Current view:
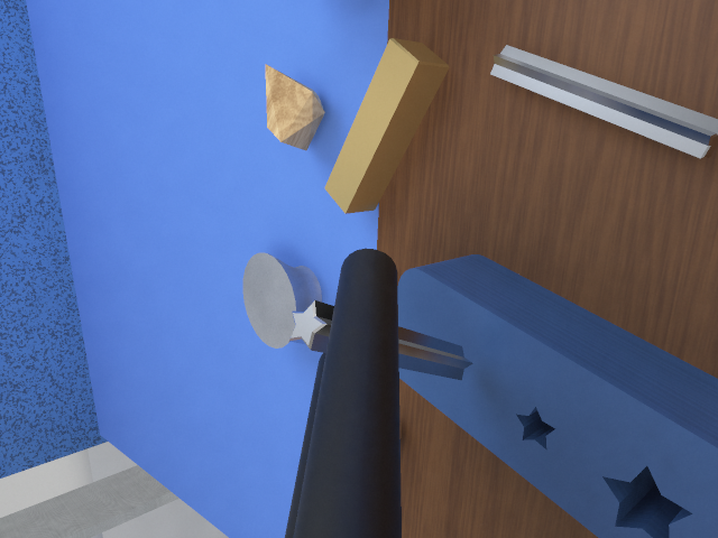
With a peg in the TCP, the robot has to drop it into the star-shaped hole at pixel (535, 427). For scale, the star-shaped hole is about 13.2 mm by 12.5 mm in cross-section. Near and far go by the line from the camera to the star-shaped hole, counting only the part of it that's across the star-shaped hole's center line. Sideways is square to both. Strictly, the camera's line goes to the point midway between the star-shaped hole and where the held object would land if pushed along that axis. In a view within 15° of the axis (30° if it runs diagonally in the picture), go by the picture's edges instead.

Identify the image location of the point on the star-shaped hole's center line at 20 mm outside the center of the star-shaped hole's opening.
x=495, y=452
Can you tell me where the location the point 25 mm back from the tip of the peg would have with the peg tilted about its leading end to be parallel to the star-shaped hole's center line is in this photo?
x=401, y=387
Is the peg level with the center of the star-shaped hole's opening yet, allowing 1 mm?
No
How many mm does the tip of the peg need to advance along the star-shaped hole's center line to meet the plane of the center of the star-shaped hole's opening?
8.6 mm
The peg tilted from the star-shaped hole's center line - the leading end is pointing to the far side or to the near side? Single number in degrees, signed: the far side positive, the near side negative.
23
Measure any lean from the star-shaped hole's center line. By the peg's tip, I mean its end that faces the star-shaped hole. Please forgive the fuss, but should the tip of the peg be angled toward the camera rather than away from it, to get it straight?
Yes
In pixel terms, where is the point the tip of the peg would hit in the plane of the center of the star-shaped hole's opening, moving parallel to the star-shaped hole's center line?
x=474, y=356
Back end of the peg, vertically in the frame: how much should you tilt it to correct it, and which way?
13°, down
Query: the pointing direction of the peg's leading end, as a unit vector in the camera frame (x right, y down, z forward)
[0.57, 0.24, 0.78]
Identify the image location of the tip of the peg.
x=457, y=363
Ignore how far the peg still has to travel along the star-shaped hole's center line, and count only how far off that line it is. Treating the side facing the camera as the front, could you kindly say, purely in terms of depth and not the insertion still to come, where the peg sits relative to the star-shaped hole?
Behind it
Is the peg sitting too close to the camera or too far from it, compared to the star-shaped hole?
Too far
